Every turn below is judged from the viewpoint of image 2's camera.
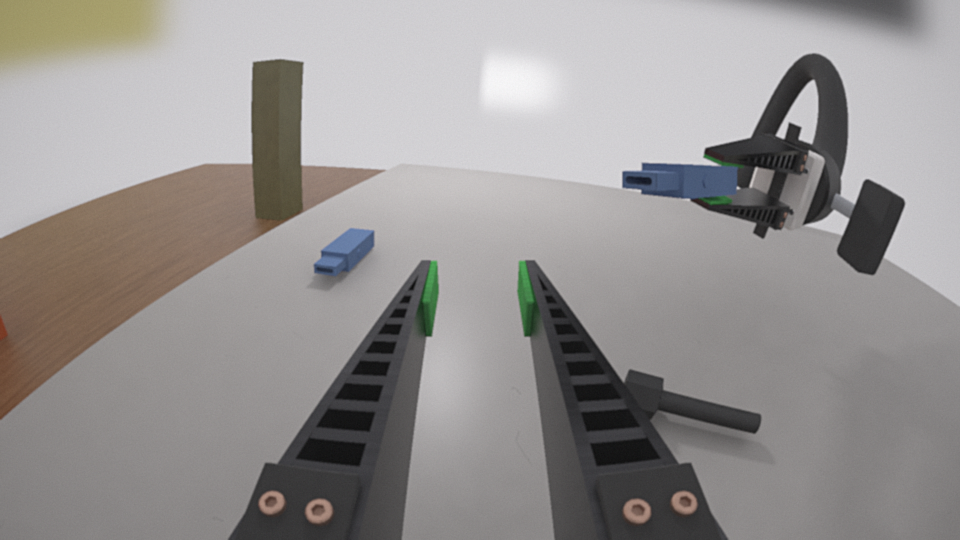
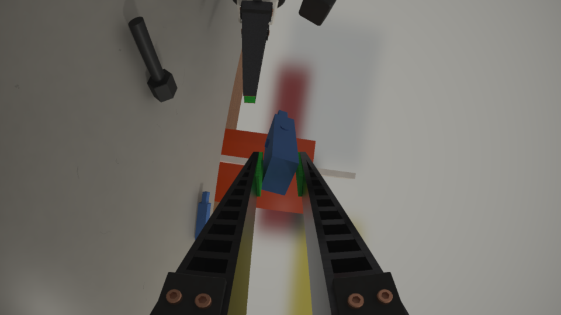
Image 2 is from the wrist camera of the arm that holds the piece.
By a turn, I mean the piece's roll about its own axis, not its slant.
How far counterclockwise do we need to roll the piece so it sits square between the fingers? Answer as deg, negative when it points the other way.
18.2
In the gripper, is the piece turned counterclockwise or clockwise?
Clockwise
